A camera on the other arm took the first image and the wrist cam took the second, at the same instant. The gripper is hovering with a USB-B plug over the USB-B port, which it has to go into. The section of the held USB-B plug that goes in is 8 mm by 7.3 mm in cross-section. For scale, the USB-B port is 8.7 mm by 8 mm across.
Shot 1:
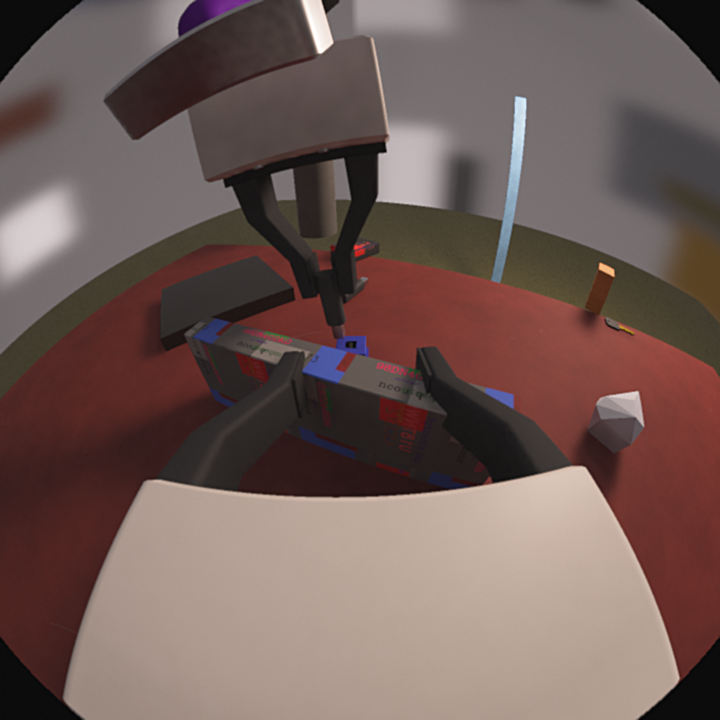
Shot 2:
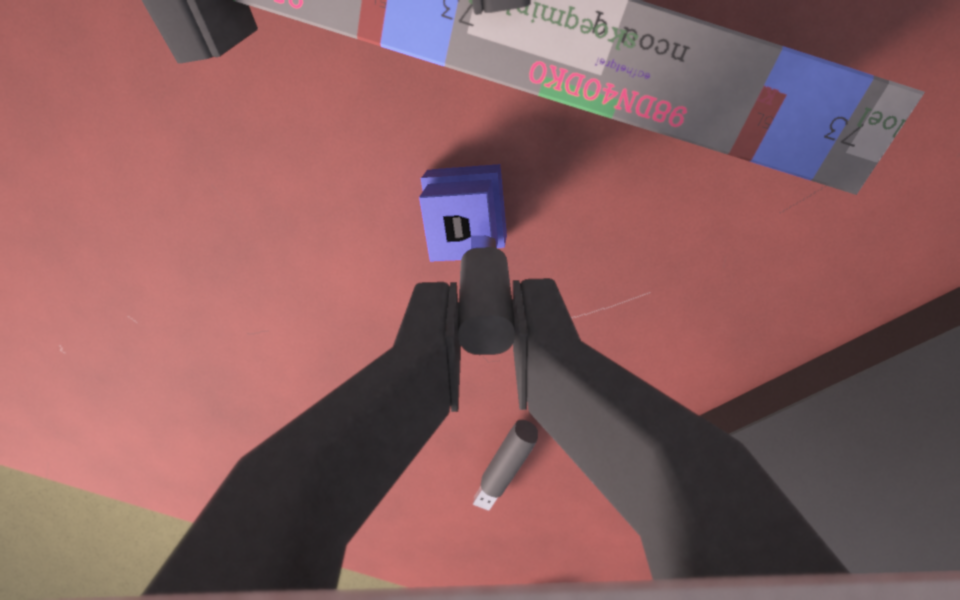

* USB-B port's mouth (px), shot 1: (350, 344)
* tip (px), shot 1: (339, 336)
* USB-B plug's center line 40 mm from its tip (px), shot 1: (328, 285)
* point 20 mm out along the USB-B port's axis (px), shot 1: (349, 320)
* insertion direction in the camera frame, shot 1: [0.02, 0.75, 0.66]
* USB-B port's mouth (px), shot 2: (457, 228)
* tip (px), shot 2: (483, 247)
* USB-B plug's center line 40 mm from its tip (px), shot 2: (485, 314)
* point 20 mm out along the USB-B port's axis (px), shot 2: (446, 255)
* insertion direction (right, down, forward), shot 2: [0.11, -0.49, 0.86]
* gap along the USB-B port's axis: 3.8 mm
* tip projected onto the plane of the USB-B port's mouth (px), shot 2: (485, 242)
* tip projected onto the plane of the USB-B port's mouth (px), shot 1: (340, 340)

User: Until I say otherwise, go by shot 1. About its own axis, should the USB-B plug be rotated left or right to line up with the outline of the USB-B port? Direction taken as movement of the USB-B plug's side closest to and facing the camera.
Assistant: right

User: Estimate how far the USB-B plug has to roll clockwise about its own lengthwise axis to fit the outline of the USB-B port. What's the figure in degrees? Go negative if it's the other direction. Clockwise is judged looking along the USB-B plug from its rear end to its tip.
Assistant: -4

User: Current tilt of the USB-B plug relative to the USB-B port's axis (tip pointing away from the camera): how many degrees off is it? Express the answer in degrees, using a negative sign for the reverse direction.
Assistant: -1

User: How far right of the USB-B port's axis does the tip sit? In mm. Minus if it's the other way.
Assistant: -7.5

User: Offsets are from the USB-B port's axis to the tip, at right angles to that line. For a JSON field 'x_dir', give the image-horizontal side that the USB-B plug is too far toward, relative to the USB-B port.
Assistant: left

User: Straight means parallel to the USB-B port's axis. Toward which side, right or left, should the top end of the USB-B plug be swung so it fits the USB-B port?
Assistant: right

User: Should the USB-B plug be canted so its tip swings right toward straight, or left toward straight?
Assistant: Left

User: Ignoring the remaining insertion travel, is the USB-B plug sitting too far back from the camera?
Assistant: Yes.

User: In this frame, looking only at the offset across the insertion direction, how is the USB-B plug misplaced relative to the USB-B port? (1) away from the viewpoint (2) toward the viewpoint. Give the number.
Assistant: 1
